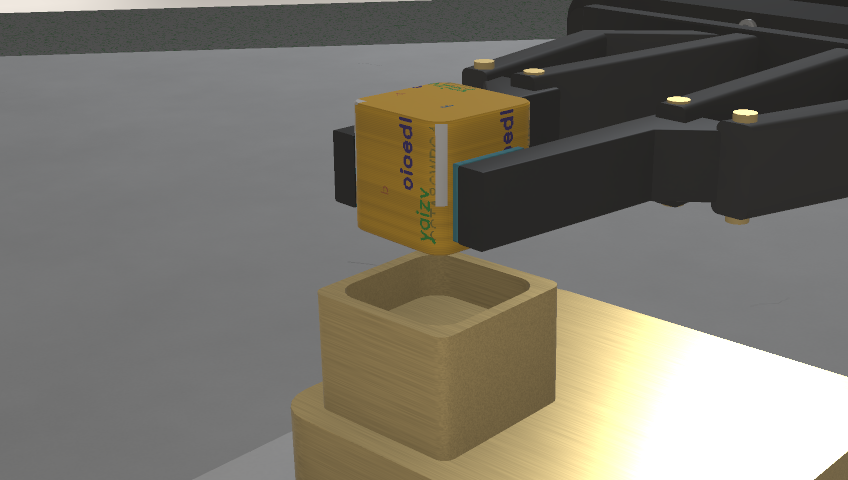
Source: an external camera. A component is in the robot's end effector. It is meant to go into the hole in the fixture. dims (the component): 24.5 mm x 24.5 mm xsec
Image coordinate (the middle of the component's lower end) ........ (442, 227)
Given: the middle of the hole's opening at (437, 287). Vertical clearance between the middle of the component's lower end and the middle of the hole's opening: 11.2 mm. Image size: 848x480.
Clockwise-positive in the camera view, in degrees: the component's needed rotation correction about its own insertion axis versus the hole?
-4.4°
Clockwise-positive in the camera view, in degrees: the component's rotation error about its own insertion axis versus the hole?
4.4°
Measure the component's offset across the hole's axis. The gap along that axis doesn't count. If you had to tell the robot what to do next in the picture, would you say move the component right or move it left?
I'd say move it left.
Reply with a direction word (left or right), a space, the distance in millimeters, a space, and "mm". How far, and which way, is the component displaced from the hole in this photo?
right 1 mm
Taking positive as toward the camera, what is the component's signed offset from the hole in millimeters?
-2 mm
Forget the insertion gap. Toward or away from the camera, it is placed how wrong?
Too far away from the camera
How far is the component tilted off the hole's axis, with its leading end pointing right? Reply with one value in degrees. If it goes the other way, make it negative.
-0.7
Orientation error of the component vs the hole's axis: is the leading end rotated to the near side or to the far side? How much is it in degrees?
0.7 deg to the near side
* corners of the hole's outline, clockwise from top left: (332, 290), (433, 250), (541, 284), (442, 330)
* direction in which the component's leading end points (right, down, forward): [0.01, 0.94, 0.33]
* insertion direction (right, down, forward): [0.02, 0.94, 0.34]
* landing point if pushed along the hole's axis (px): (443, 283)
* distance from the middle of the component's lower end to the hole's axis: 2 mm
